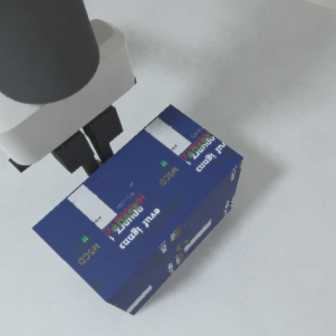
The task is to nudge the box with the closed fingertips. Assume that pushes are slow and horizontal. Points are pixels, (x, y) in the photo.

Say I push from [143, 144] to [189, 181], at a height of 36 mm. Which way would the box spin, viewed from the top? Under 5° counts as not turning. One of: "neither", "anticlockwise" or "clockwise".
clockwise
